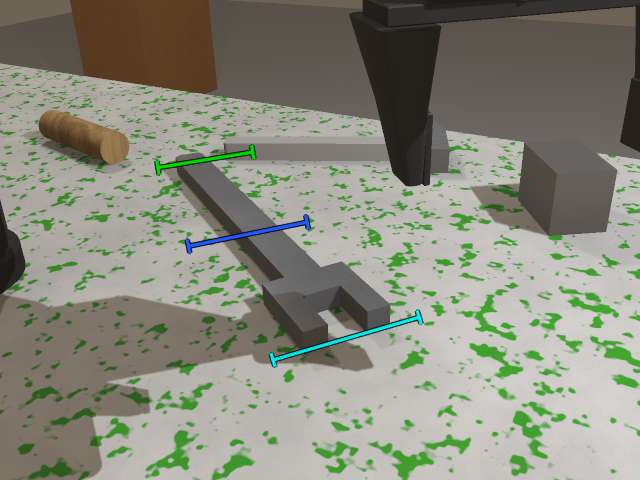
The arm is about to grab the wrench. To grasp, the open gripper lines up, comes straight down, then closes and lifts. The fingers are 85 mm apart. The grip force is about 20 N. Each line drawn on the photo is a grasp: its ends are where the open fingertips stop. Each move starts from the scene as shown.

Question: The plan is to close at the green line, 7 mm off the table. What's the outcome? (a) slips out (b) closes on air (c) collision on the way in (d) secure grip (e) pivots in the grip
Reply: c

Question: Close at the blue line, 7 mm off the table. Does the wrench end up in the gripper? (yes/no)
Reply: yes
